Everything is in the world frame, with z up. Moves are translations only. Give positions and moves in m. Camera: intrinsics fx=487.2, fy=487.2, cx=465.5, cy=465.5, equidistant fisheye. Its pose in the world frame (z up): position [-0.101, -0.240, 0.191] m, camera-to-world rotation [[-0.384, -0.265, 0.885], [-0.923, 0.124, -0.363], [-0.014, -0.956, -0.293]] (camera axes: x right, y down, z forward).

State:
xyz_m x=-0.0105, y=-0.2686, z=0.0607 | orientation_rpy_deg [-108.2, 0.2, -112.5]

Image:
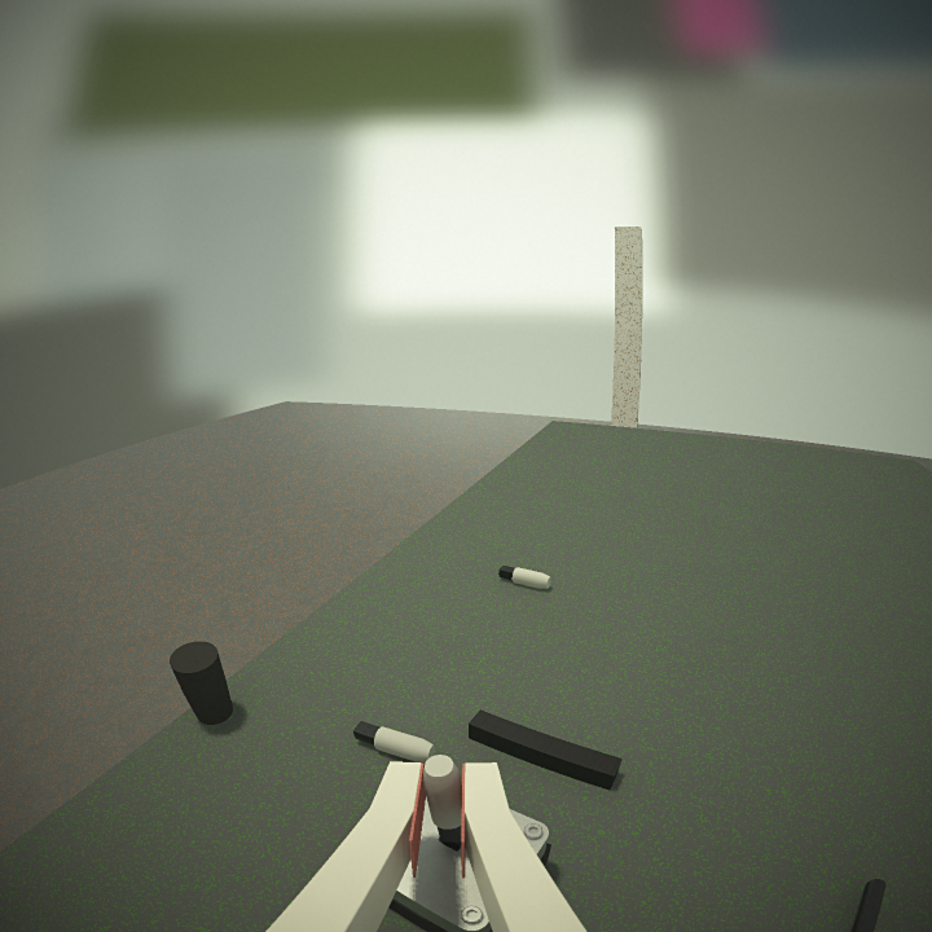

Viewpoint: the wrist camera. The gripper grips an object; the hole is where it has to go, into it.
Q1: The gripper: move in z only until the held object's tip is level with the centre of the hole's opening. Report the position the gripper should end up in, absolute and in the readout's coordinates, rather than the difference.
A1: x=-0.0105, y=-0.2686, z=0.0575
